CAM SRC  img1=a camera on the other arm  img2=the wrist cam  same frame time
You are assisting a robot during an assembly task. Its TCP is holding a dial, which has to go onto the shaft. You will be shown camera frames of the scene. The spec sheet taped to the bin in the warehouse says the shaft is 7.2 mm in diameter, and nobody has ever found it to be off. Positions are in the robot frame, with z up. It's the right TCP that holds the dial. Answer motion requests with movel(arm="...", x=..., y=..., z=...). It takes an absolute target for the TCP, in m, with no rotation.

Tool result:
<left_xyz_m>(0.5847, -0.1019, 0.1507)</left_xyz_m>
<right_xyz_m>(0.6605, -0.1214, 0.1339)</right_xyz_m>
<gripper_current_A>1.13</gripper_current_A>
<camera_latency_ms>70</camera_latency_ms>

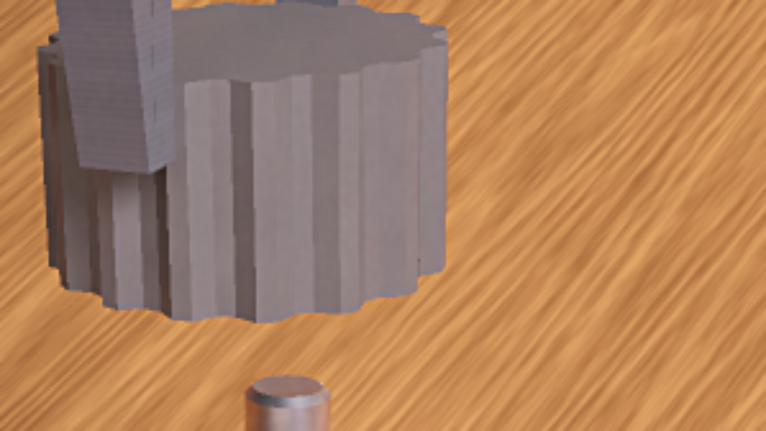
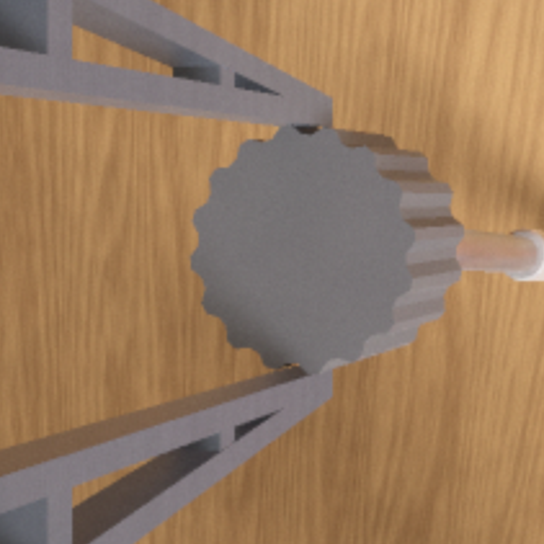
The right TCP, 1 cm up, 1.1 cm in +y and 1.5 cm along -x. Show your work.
Now at (0.6605, -0.1214, 0.1339)
Move by (-0.0150, 0.0110, 0.0100)
x: 0.6605 - 0.0150 = 0.6455
y: -0.1214 + 0.0110 = -0.1104
z: 0.1339 + 0.0100 = 0.1439
Answer: movel(arm="right", x=0.6455, y=-0.1104, z=0.1439)
